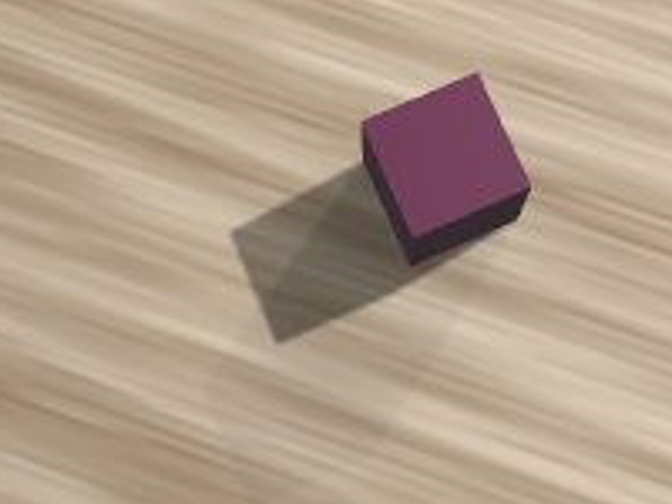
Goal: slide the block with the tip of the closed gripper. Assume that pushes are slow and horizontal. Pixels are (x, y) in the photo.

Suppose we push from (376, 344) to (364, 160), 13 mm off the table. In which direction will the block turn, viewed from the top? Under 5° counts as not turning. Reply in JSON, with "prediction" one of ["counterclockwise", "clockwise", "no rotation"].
{"prediction": "clockwise"}

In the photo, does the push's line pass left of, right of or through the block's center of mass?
Left of it

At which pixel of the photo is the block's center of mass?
(442, 172)

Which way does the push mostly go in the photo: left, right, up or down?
up
